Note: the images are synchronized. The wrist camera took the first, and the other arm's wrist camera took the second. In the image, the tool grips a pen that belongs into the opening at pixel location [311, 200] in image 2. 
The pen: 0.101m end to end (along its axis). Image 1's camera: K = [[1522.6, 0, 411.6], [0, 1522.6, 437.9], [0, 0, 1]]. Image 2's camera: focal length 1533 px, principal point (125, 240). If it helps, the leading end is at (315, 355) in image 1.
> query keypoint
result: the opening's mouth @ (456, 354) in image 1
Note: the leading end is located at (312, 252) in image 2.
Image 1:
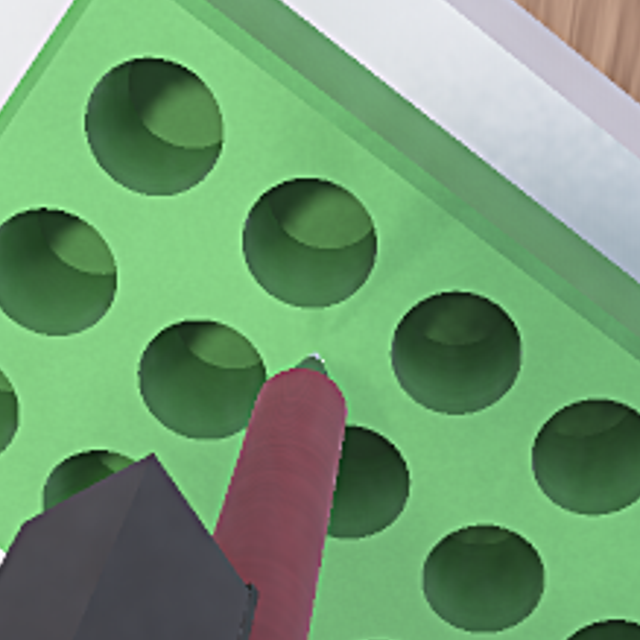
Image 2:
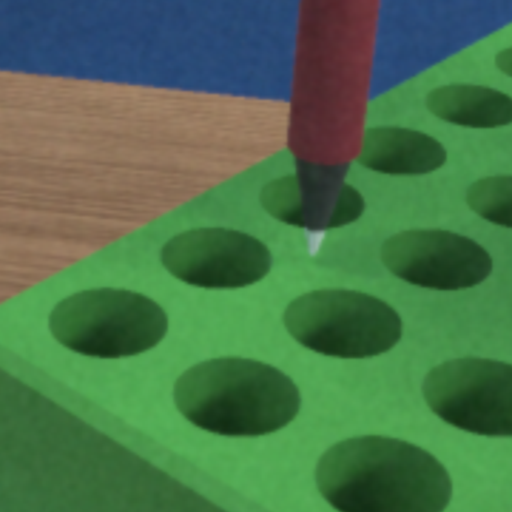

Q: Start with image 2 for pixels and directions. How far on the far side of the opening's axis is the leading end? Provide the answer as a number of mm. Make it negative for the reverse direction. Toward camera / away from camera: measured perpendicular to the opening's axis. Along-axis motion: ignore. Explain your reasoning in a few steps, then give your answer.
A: Image 2: leading end at (312, 252), opening at (311, 200)
Image 1: leading end at (315, 355), opening at (456, 354)
Let g be the gap along the axis, d the offset away from image 2's camera, and s the offset to the right in image 2
s ≈ 0.9 mm
In image 2 it looks -7.4 mm out along the axis: 0.86 g + 0.51 d = -7.4
In image 1 it looks -17.4 mm across the axis (right is positive): 1.0 d - 0.07 s = -17.4
Solving: g = 1.7 mm, d = -17.3 mm
Final answer: -17.3
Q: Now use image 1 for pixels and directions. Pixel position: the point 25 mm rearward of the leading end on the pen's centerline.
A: (294, 437)
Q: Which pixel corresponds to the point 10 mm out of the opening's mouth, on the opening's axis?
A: (456, 383)
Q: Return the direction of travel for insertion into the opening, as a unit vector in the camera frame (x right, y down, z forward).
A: [0.03, -0.40, 0.92]
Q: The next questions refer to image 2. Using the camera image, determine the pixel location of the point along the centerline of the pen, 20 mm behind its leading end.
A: (325, 130)
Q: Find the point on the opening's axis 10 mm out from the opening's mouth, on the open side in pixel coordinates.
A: (317, 144)
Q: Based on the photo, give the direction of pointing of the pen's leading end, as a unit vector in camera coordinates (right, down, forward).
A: [-0.02, 0.84, 0.54]
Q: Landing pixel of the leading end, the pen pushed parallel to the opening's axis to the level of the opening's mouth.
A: (311, 262)
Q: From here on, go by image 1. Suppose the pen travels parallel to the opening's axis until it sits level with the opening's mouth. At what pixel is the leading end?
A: (316, 351)
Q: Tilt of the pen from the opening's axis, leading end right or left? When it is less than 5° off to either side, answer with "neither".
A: neither
